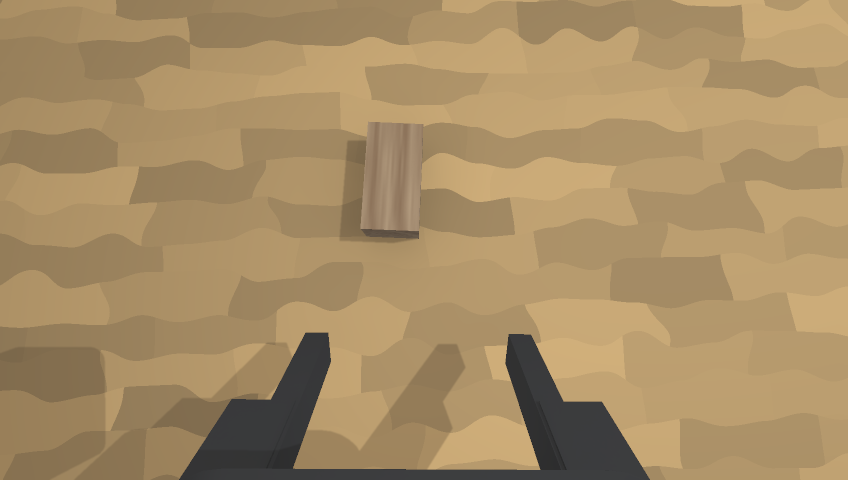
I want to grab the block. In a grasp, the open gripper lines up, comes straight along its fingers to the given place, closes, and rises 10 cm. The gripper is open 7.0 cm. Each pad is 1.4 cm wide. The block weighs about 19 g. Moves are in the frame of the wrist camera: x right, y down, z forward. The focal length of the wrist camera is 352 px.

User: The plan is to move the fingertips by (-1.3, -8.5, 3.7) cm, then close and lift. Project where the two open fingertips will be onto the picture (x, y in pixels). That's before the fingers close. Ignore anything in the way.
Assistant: (323, 154) and (463, 156)

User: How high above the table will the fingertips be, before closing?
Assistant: 1.6 cm

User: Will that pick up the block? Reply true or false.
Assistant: true

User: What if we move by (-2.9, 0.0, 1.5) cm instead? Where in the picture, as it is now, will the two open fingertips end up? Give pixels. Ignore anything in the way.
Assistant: (273, 334) and (432, 335)

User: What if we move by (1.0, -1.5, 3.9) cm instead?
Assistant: (370, 293) and (508, 294)

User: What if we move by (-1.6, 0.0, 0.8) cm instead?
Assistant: (296, 340) and (463, 341)

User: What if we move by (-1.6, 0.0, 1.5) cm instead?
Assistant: (301, 335) and (461, 337)
